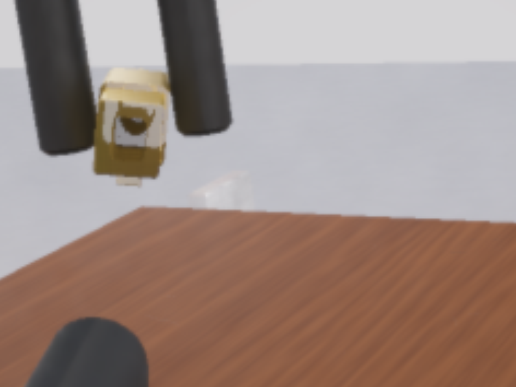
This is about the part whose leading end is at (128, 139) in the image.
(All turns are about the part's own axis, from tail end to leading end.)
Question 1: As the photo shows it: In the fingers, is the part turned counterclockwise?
no
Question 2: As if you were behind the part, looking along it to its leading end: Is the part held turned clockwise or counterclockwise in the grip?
counterclockwise
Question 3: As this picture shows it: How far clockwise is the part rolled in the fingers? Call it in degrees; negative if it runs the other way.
+13
